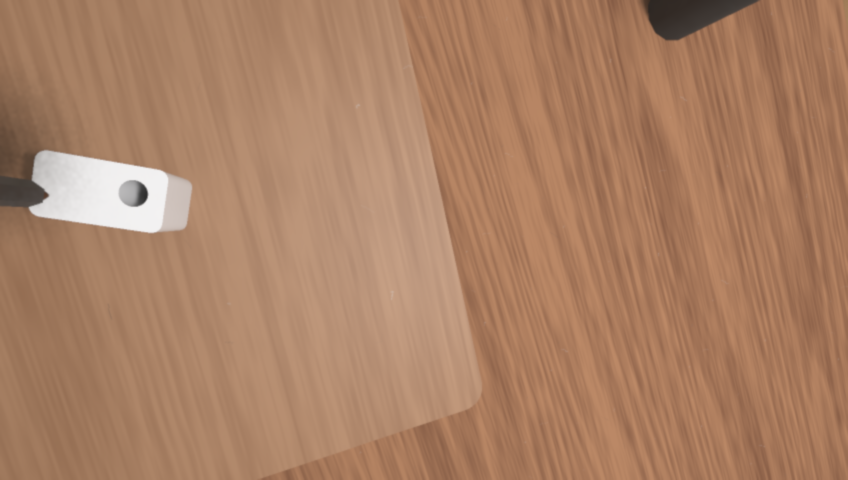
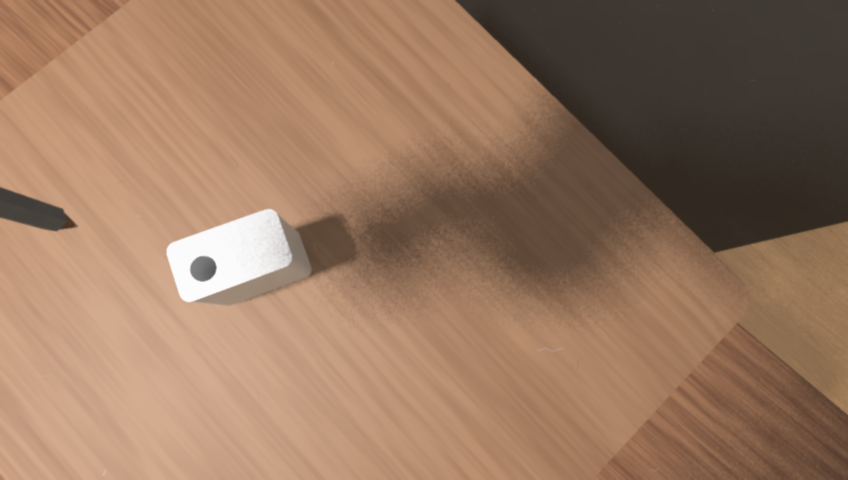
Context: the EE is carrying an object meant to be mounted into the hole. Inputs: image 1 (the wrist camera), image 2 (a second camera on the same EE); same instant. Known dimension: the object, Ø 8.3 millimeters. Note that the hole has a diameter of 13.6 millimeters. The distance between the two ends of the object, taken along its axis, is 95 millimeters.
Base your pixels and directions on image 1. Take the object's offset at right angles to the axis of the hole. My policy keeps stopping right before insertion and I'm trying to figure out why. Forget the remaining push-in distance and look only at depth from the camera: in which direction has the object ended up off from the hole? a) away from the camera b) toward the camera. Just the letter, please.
b
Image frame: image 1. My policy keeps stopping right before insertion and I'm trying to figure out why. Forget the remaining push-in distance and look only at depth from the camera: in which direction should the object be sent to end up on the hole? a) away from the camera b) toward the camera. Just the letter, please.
a
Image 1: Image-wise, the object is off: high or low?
Low
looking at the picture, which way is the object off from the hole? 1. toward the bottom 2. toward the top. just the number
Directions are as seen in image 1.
1
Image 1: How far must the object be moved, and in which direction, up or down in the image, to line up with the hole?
4.9 mm up
